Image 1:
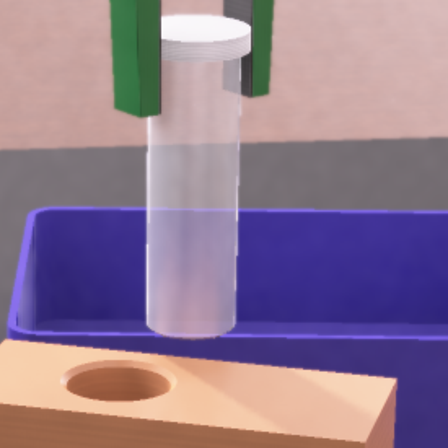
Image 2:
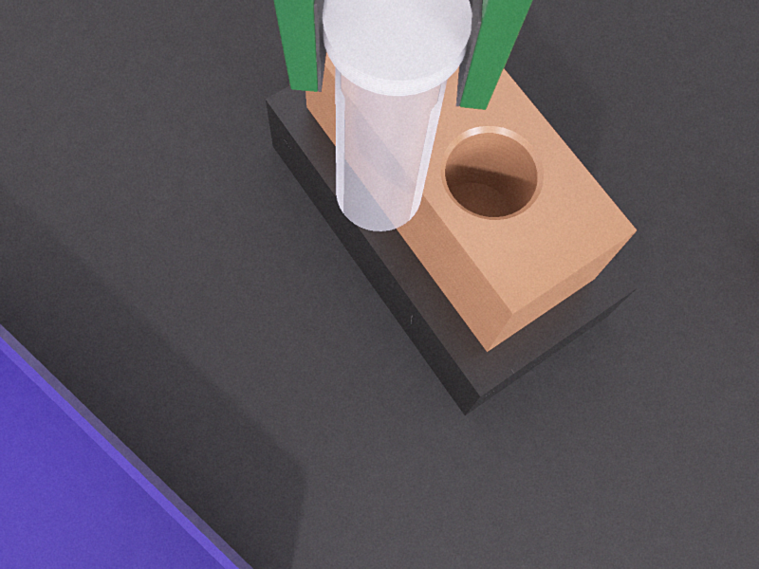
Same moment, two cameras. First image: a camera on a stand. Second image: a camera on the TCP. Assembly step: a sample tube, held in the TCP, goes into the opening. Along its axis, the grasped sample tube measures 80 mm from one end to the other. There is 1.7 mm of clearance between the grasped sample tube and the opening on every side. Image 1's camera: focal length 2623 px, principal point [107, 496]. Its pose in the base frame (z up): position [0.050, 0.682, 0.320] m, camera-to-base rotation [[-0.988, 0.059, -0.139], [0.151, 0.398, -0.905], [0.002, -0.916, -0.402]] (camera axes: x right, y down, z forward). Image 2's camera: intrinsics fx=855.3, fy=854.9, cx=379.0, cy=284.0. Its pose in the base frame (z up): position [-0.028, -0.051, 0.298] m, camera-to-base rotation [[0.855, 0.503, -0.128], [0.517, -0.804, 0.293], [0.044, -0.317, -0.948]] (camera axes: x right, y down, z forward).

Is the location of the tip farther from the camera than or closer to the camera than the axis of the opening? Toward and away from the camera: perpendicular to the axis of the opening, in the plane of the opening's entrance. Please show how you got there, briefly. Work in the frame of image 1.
Image 1: tip at [190, 326], opening at [118, 380]
Image 2: tip at [378, 193], opening at [492, 172]
Let g be the gap along the axis, d the offset away from image 1's camera, and s the offset to the right in image 1
s ≈ 18.5 mm
In image 1 it looks 14.4 mm out along the axis: 0.93 g + 0.36 d - 0.01 s = 14.4
In image 2 it looks -16.1 mm out along the axis: 0.47 g - 0.83 d + 0.3 s = -16.1
Solving: g = 4.6 mm, d = 28.7 mm
Answer: farther
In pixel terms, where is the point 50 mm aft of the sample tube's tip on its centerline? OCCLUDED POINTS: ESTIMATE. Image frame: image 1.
[193, 143]
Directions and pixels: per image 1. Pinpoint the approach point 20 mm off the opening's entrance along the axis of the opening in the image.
[119, 306]
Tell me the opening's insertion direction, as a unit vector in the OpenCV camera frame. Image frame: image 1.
[0.00, 0.92, 0.40]
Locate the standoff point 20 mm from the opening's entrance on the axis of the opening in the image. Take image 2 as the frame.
[505, 138]
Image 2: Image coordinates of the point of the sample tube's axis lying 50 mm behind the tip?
[388, 98]
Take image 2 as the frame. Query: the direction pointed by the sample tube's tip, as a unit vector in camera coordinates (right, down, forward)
[-0.04, 0.32, 0.95]
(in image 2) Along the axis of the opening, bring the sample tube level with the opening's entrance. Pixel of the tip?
[378, 199]
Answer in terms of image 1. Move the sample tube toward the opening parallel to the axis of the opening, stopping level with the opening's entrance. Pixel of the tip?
[190, 342]
